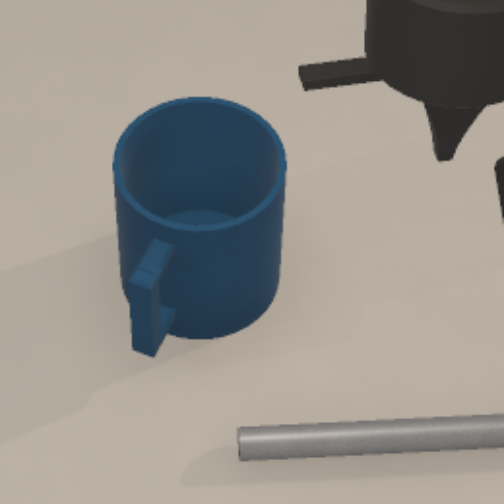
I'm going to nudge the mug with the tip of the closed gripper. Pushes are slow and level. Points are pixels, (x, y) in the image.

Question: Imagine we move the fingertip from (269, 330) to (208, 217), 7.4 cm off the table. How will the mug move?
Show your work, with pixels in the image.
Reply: In the image, it goes mostly up.
The center of mass is at (195, 236). Projected to the push's height, it's at (194, 195).
The push's line passes through the center of mass.
Pushing up, through the center of mass, slides it with almost no turn.
Answer: It slides along with almost no turn.
